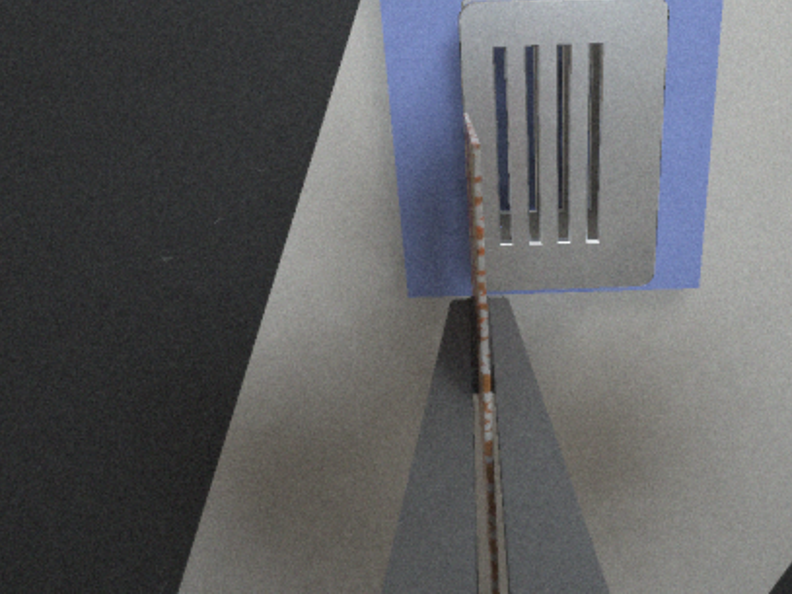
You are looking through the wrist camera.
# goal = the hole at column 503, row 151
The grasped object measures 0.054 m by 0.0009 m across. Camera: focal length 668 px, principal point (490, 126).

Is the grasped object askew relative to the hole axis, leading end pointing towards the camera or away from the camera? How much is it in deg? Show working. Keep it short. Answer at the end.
If it were straight, the grasped object would be seen about 29° from end-on
It's seen about 12° from end-on
Its back end leans 29 - 12 = 17° towards the camera, so its leading end points away from the camera
Final answer: 17° away
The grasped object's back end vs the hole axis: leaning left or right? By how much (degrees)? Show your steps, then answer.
Leading end at (470, 224)
50 mm back along its center line: (476, 285)
If it were straight, that would be at (462, 364)
The difference has a component of 13.9 px right
At about 5.86 px/mm, that's 13.9 / 5.86 = 2.4 mm
Its back end leans asin(2.4 / 50) = 3° that way, so its leading end points left
Final answer: 3° right
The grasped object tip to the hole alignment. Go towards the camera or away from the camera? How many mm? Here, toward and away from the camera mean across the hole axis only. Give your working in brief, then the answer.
Leading end at (470, 224), hole at (503, 151)
Gap along the axis ≈ 19.8 mm
Pushed straight in, it lands at (472, 188)
Its miss has a component of 37.3 px away from the camera
Scale that way ≈ 3.42 px/mm
Offset = 37.3 / 3.42 = 10.9 mm
Final answer: 10.9 mm towards
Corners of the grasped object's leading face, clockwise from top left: (463, 118), (467, 118), (477, 327), (473, 327)
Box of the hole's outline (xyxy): [494, 48, 511, 244]
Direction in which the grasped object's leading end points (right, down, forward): [-0.05, -0.06, 1.00]
